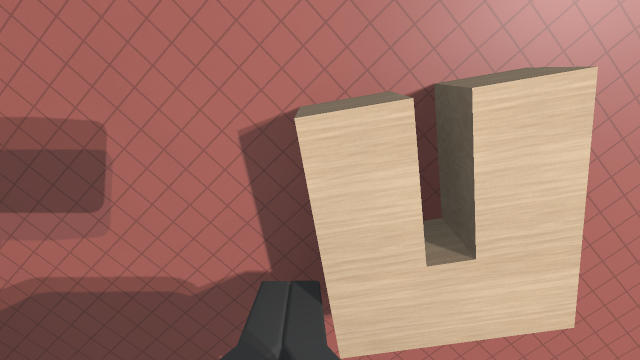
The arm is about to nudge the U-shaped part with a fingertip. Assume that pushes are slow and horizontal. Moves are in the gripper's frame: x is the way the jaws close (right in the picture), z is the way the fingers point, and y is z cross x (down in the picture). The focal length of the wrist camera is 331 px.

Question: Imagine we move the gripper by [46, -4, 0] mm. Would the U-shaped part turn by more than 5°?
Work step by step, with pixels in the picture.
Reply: The push goes from [291, 297] to [426, 286].
In the picture, it goes mostly right.
The center of mass is at [433, 219].
The push's line passes below the center of mass.
Pushing right, below the center of mass, turns it counterclockwise.
Answer: Yes.
